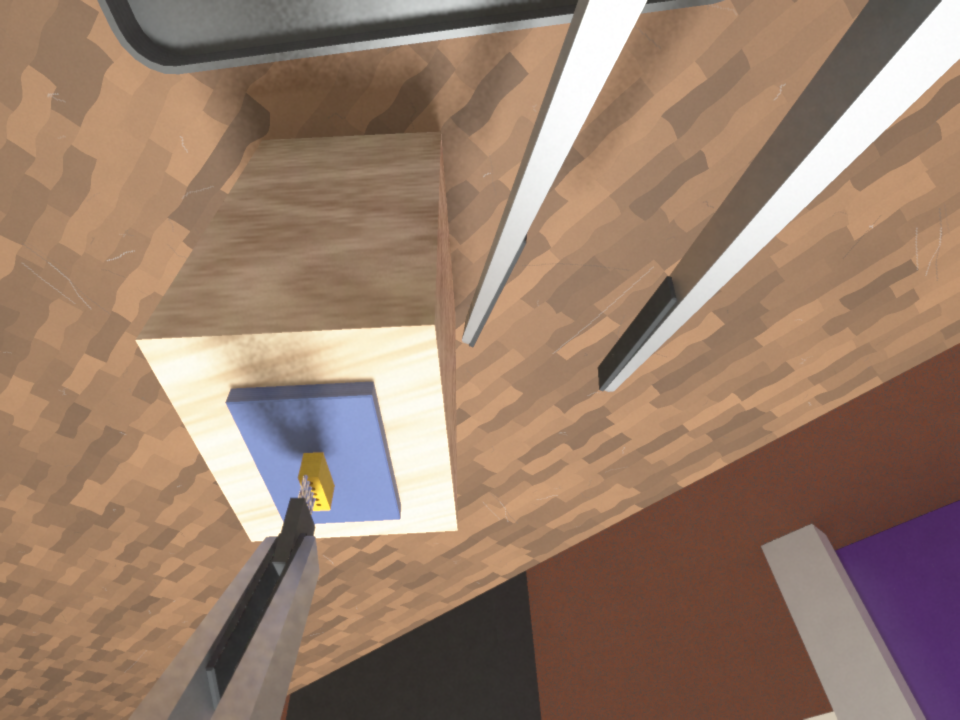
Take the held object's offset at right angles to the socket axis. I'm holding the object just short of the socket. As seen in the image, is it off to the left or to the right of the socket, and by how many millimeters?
To the left, 1.6 mm
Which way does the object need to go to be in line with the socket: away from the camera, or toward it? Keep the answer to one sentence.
It needs to go away from the camera.
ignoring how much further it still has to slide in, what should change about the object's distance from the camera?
make it farther
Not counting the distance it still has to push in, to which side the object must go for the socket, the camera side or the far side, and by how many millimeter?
To the far side, 6.5 mm.
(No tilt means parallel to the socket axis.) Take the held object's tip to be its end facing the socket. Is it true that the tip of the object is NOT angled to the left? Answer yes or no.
yes
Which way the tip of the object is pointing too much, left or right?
It points too much to the right.
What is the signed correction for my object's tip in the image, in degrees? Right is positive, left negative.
-2°
